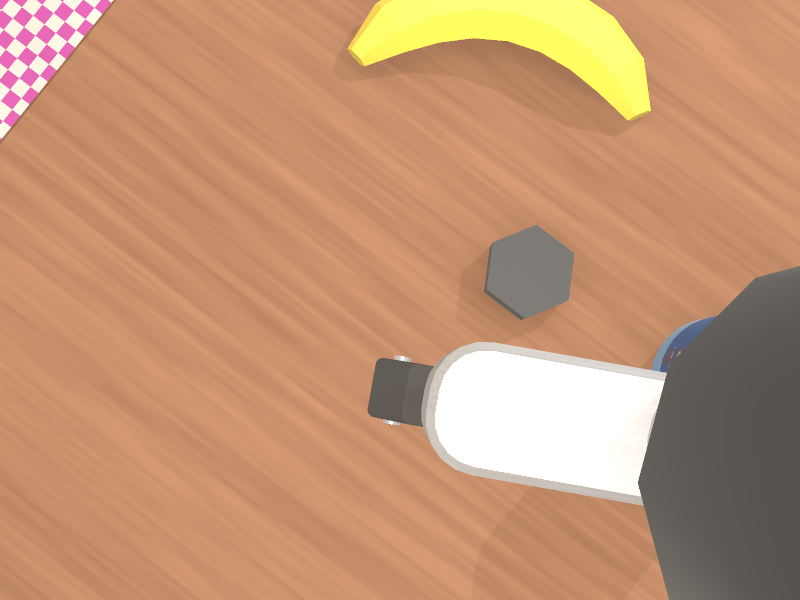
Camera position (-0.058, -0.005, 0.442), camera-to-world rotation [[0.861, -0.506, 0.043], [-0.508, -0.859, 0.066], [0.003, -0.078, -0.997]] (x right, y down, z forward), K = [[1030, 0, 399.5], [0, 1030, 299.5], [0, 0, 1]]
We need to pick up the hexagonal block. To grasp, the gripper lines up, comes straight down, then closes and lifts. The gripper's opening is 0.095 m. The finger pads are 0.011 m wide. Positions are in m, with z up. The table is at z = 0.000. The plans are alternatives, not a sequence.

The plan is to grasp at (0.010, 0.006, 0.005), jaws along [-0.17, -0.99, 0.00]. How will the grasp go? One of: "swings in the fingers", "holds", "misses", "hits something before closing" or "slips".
holds

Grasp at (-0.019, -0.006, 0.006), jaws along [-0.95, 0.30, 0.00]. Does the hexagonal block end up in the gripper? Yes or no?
No

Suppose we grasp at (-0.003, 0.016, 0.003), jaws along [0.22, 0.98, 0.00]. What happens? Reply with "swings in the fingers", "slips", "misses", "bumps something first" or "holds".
slips

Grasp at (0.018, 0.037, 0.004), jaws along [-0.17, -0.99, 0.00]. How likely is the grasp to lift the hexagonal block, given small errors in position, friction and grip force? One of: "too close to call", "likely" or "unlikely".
too close to call

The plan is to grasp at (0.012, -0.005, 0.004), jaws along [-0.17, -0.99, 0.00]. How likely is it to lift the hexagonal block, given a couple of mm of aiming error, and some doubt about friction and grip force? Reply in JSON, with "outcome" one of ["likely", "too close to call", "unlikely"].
{"outcome": "likely"}

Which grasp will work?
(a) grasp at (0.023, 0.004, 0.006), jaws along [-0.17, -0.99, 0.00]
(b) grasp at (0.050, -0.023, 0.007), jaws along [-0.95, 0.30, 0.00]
(a)

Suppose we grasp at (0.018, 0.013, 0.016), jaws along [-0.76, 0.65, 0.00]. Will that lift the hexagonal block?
No.
